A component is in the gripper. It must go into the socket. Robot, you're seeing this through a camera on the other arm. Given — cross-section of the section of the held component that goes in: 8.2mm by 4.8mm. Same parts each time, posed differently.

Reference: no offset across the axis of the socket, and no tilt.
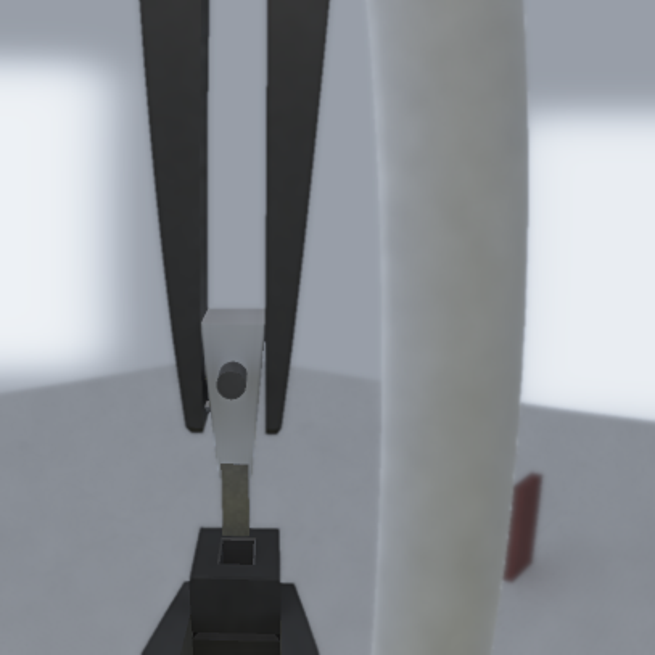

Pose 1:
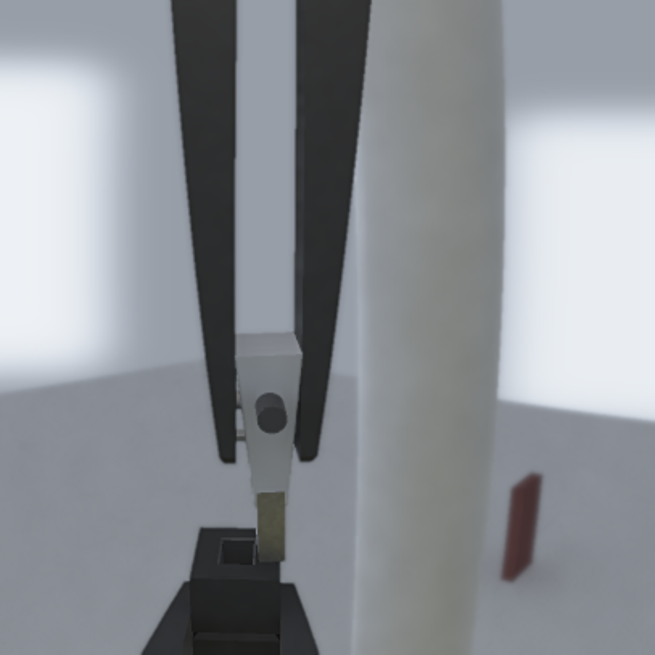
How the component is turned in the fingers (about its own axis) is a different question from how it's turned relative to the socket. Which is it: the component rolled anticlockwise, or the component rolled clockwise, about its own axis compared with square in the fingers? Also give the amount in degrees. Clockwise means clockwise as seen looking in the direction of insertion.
0°

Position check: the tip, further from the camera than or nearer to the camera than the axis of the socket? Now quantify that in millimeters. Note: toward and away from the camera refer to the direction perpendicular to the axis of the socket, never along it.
Nearer, 3 mm

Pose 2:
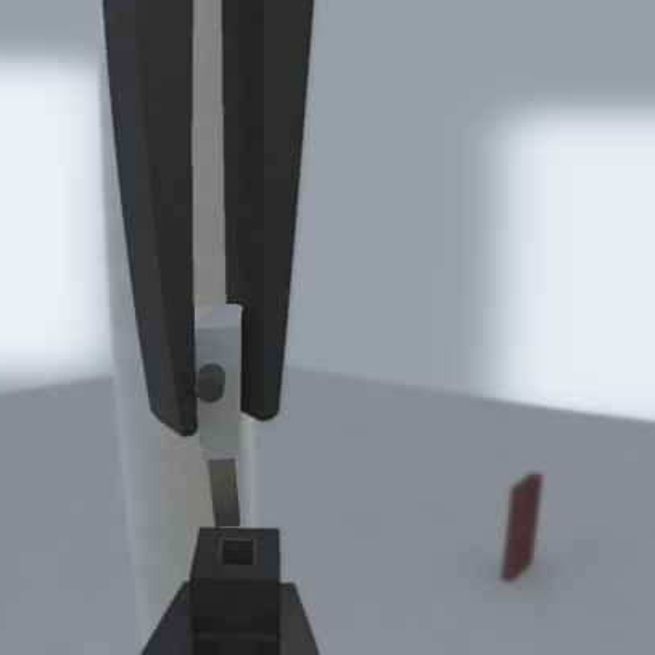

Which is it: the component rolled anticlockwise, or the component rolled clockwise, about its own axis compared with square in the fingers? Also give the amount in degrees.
Clockwise, 31°

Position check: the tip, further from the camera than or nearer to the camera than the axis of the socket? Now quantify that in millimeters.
Further, 5 mm

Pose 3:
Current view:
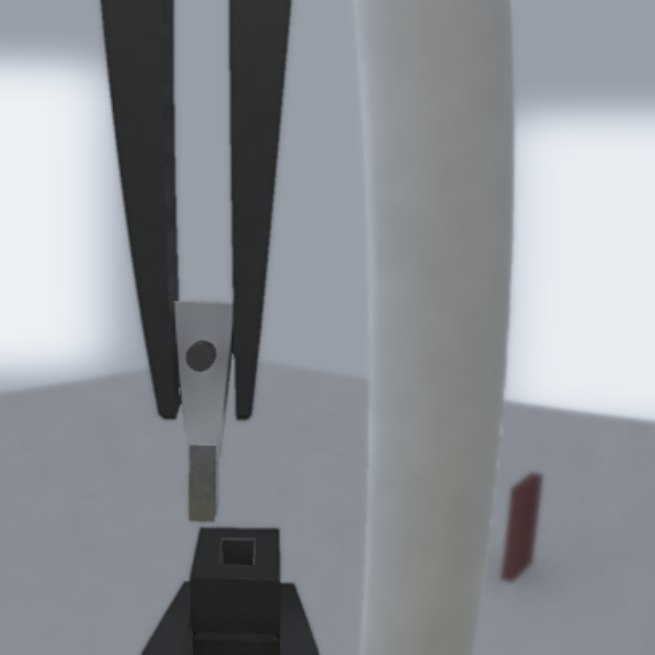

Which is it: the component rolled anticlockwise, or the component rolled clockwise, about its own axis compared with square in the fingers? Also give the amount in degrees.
0°

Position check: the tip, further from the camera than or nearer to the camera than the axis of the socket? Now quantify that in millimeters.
Further, 2 mm

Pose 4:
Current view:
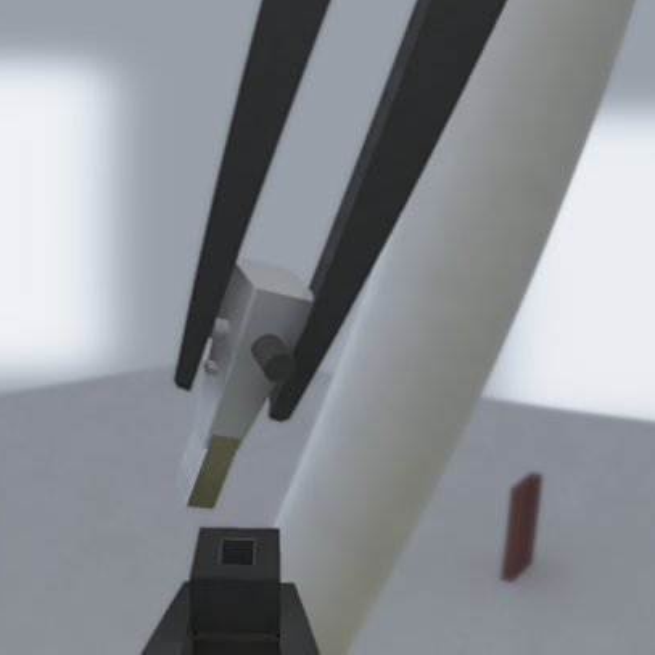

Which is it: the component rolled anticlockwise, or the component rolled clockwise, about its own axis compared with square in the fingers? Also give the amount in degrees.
Anticlockwise, 20°

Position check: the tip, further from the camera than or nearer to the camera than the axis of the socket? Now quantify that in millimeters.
Nearer, 9 mm

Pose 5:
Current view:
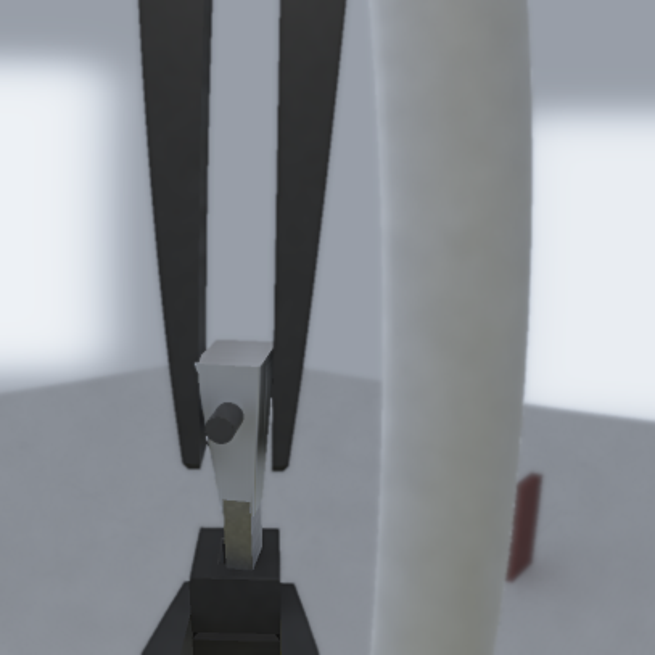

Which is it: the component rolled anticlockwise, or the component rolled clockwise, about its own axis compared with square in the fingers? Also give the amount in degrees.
Clockwise, 11°

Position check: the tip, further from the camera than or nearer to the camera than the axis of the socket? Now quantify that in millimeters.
Nearer, 4 mm

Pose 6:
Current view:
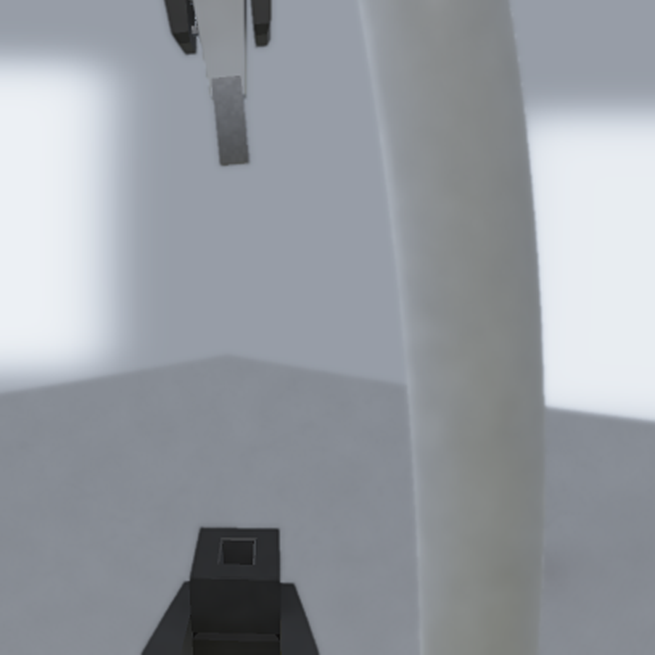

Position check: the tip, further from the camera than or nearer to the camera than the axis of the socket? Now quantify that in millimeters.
Further, 2 mm

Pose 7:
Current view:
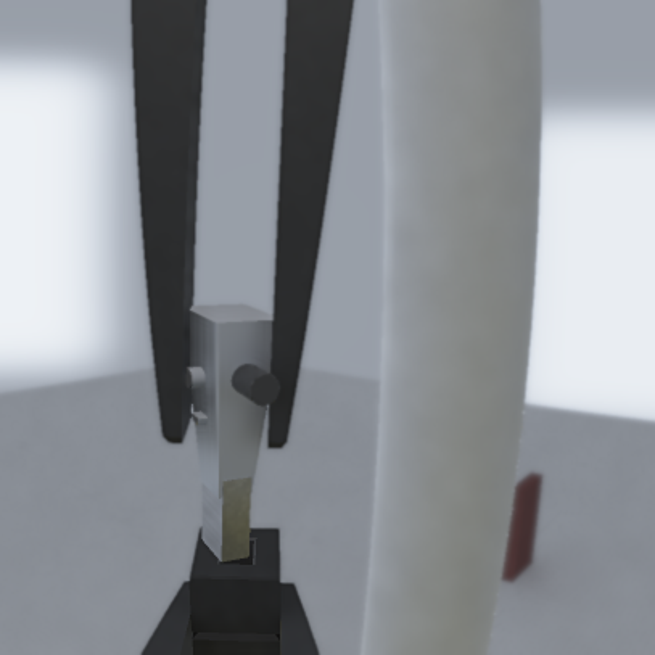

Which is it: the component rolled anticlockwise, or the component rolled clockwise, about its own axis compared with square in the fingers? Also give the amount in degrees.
Anticlockwise, 27°

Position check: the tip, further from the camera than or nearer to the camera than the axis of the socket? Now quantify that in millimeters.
Nearer, 14 mm
